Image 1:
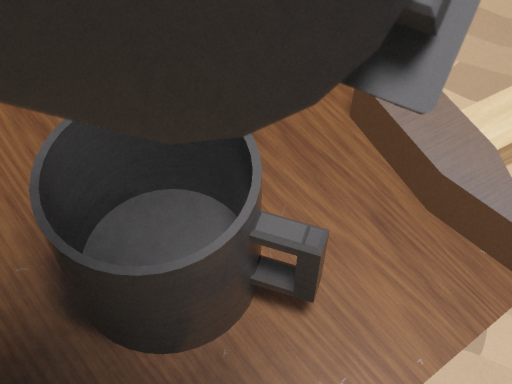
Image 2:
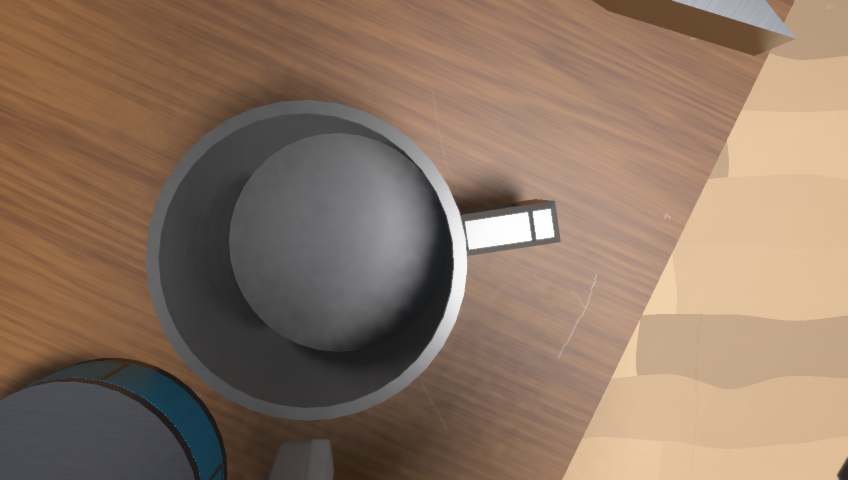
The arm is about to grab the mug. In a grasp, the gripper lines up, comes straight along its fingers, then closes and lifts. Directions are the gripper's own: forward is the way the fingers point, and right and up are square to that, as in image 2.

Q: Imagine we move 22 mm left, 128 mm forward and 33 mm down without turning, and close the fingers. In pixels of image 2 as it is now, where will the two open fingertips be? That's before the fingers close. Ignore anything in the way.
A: (310, 149) and (539, 151)

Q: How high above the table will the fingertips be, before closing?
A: 56 mm

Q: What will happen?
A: It's held firmly, and lifts cleanly.

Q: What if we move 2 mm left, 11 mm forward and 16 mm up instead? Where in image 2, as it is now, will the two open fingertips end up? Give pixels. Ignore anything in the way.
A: (318, 310) and (837, 313)
